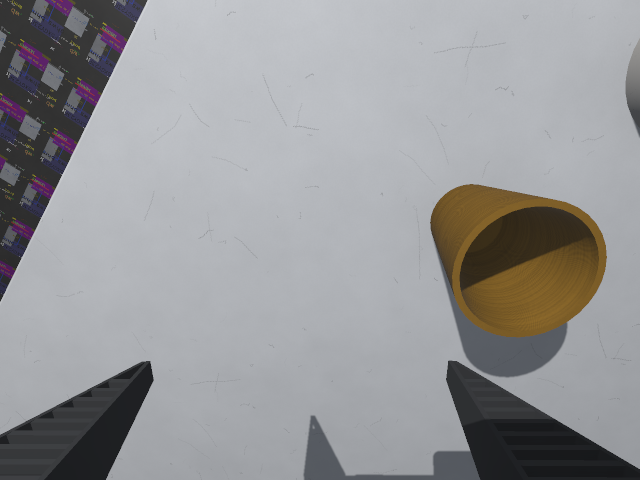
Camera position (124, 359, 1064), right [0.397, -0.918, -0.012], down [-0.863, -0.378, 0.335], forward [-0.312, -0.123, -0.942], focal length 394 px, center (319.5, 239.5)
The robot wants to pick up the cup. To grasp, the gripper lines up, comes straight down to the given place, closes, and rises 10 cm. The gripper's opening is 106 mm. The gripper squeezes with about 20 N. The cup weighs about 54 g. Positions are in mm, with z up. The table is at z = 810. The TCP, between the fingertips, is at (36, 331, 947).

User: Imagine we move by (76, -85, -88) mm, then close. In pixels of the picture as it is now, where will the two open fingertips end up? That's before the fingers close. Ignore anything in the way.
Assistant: (409, 210) and (608, 209)

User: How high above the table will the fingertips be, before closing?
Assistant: 49 mm

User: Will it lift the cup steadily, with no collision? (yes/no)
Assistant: yes
